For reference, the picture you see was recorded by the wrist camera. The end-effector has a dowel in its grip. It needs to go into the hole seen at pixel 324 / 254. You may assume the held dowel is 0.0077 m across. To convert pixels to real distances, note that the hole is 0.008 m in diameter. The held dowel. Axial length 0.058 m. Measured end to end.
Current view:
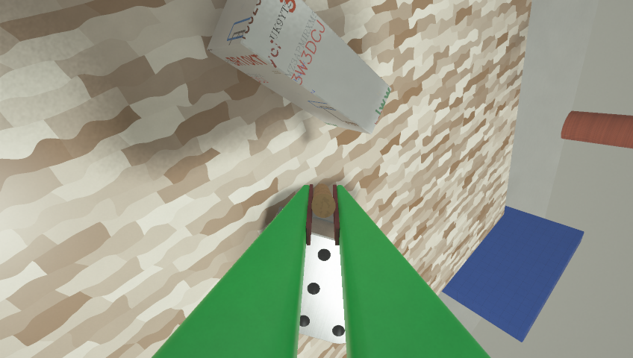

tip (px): (321, 190)
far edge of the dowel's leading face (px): (321, 198)
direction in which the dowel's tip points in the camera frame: [0.01, -0.04, 1.00]
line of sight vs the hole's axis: 24 deg
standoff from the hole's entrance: 0.0116 m
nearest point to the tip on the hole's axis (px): (324, 263)
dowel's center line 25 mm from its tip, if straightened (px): (321, 201)
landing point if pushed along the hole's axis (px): (322, 186)

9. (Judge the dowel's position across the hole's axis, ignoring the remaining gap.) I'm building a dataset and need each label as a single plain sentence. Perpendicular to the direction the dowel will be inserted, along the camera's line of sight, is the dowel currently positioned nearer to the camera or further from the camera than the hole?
It is positioned nearer to the camera.

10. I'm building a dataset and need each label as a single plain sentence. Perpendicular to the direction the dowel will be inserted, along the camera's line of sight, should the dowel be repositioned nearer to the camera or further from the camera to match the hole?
It should be repositioned further from the camera.

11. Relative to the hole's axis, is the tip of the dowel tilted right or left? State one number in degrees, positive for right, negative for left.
-1

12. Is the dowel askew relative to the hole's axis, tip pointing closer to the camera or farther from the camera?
farther

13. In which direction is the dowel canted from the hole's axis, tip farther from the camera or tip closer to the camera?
farther
